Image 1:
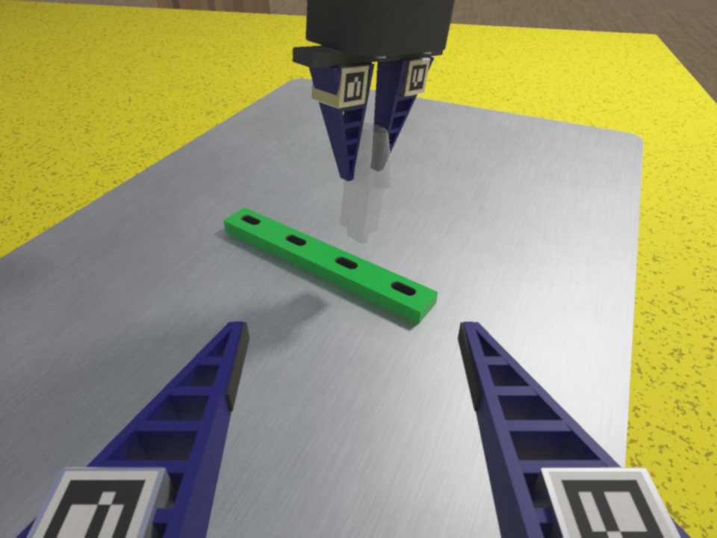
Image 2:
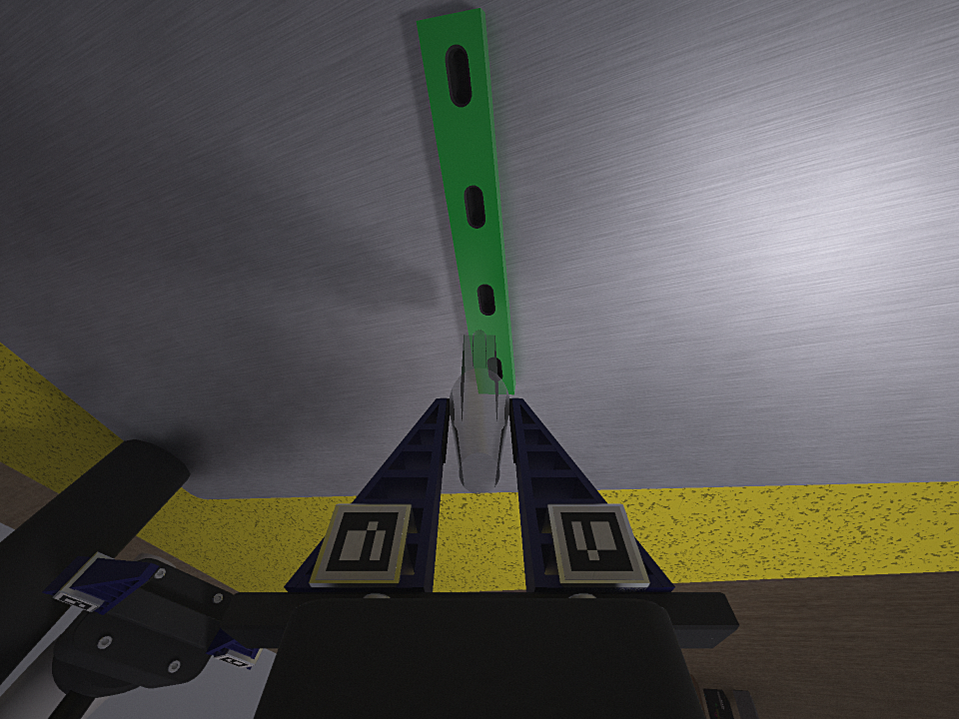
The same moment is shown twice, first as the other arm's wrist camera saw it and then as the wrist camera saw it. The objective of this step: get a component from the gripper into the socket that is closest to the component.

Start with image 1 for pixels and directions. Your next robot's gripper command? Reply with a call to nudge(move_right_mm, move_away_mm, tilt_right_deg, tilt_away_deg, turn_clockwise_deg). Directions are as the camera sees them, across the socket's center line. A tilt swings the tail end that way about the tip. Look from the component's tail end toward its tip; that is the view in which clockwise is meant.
nudge(-6.5, 5.3, -6, -7, -7)
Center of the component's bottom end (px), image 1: (357, 238)
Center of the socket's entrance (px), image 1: (346, 262)
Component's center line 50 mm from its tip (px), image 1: (367, 153)
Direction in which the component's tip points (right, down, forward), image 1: [-0.11, 0.84, 0.54]
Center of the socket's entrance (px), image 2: (486, 300)
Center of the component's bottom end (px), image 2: (479, 343)
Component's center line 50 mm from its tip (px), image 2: (479, 436)
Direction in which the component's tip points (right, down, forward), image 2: [0.00, -0.61, 0.79]
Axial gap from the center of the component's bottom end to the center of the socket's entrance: 22.3 mm
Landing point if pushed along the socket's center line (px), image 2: (487, 316)
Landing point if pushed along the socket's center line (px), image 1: (357, 268)

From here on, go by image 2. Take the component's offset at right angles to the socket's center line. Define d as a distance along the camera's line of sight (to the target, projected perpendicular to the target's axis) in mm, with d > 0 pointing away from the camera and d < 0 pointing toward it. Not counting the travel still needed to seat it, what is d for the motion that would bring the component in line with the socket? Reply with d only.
-8.0

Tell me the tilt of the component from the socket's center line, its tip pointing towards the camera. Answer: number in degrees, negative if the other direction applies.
-3
